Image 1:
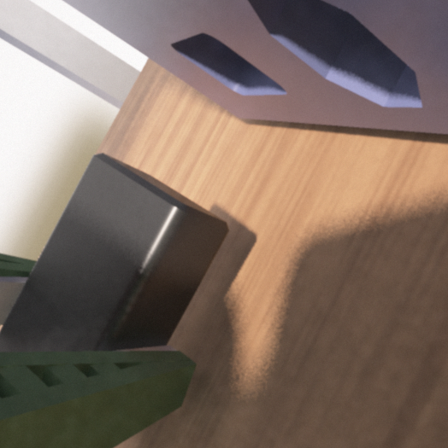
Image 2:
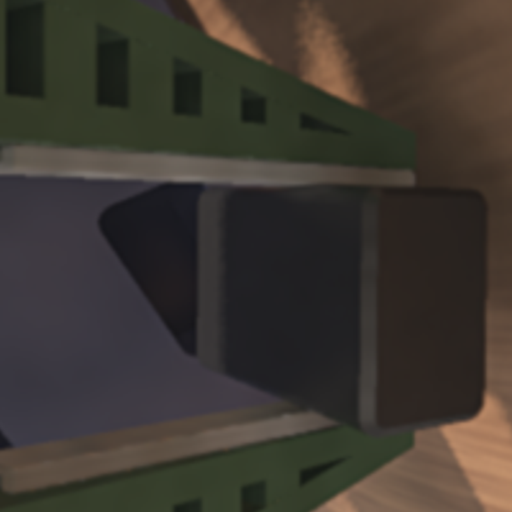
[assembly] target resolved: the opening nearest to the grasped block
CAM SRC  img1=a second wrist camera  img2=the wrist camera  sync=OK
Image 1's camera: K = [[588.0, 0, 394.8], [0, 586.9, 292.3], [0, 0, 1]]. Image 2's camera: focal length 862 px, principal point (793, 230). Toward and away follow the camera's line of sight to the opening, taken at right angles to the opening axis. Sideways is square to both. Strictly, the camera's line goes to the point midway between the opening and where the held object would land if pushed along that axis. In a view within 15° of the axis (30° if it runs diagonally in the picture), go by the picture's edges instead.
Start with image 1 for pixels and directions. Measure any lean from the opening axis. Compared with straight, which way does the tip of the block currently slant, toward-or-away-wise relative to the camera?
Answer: Toward the camera
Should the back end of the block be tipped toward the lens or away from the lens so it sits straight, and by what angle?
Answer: Toward the lens, 4°
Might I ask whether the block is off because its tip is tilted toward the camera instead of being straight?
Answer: Yes
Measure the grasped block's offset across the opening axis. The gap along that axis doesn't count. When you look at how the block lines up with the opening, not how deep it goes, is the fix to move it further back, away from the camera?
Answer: No
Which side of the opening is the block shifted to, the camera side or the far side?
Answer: The far side, 1.4 mm.
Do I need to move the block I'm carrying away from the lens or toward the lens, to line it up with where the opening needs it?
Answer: I need to move it toward the lens.
